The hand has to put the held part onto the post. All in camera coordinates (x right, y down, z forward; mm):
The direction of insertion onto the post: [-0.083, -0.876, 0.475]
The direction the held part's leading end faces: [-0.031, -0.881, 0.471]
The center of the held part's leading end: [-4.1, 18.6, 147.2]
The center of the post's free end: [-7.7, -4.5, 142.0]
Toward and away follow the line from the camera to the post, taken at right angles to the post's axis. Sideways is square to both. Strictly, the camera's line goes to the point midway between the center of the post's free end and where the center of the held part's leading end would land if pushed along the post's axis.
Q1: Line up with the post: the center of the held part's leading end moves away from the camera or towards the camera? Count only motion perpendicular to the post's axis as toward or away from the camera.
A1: towards

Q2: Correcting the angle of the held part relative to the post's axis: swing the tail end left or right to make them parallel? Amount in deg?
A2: right, 3°

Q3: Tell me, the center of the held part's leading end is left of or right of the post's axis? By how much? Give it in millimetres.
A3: right, 2.2 mm
